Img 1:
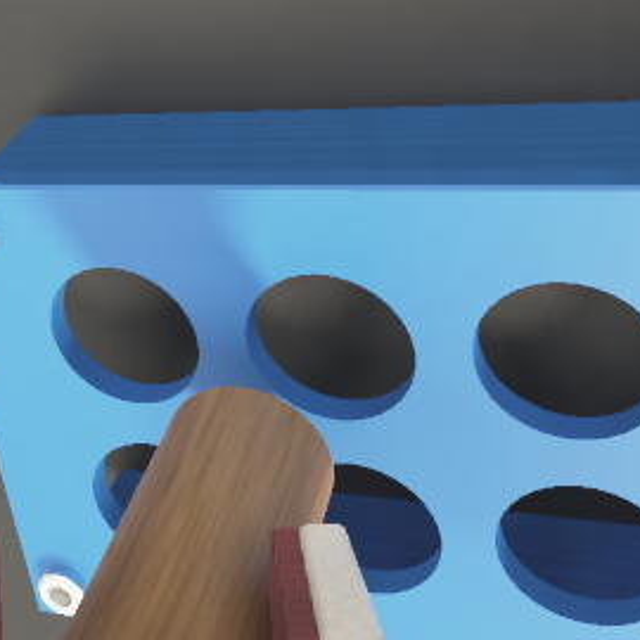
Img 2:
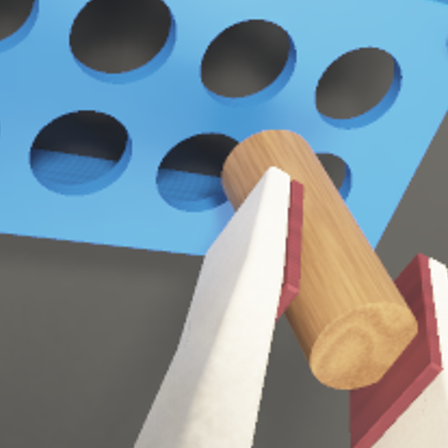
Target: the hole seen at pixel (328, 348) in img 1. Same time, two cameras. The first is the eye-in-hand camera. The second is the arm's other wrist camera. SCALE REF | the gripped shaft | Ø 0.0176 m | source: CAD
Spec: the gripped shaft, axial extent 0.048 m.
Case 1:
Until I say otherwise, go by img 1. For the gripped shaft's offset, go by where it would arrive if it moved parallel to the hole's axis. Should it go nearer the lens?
Yes

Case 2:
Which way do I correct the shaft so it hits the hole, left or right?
right

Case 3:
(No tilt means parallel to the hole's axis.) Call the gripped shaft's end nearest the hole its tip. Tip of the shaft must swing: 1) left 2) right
2

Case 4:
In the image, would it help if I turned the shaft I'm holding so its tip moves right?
Yes

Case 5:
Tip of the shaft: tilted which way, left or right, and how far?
2° to the left
